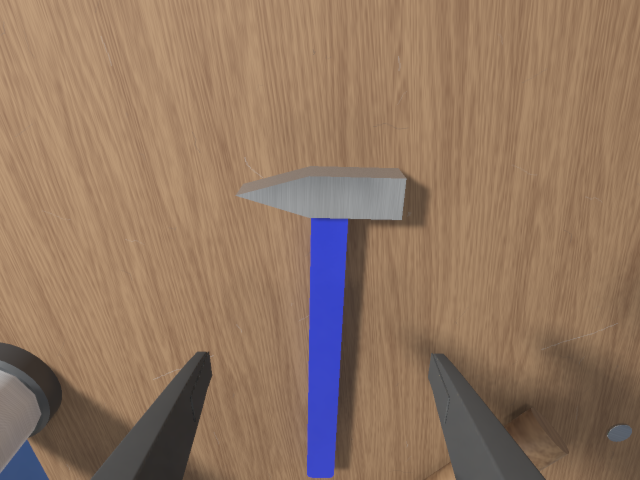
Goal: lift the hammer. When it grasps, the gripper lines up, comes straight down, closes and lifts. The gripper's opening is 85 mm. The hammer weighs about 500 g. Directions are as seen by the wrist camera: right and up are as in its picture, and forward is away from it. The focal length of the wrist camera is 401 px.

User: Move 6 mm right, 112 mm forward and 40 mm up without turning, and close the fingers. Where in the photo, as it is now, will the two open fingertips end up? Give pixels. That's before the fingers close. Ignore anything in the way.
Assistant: (265, 252) and (392, 253)

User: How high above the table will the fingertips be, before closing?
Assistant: 17 mm

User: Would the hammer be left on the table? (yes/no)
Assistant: no
